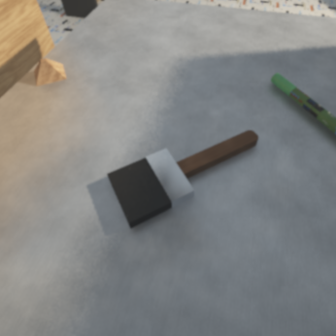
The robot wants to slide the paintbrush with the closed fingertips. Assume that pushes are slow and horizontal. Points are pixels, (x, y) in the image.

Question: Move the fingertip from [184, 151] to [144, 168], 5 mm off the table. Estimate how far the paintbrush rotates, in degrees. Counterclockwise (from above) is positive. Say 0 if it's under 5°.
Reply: 16
